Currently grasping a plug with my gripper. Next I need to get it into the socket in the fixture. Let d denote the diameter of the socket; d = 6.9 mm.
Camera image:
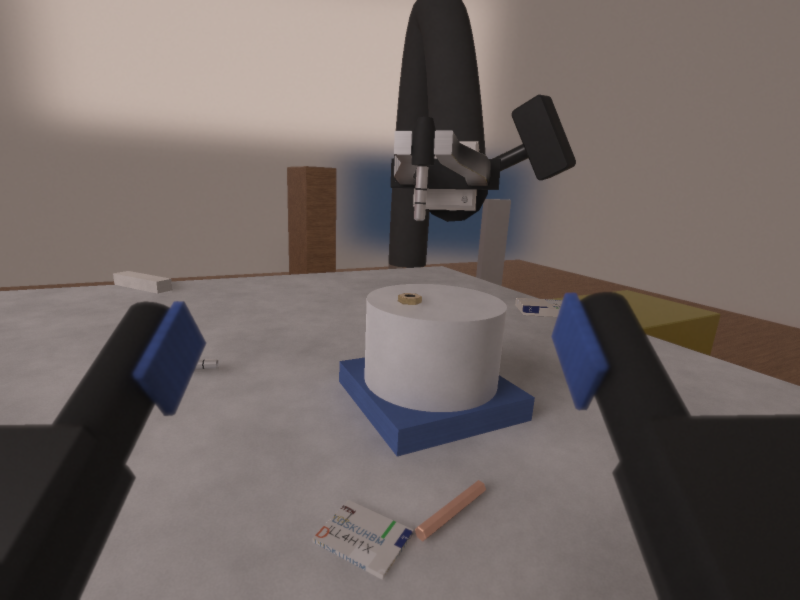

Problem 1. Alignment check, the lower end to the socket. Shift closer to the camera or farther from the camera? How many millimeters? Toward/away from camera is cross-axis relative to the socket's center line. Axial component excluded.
Hard to tell from this view: probably between 9.0 mm closer and 2.0 mm farther. A closer look or another angle would help.

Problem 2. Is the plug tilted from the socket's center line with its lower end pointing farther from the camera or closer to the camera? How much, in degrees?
closer, 2°

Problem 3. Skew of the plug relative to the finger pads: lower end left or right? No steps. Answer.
left
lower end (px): (419, 220)
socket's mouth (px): (410, 295)
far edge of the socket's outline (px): (410, 294)
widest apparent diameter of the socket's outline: 11 px
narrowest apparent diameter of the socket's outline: 3 px
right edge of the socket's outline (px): (415, 296)
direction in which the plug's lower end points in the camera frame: [-0.05, 0.97, 0.23]
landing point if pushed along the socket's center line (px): (414, 295)
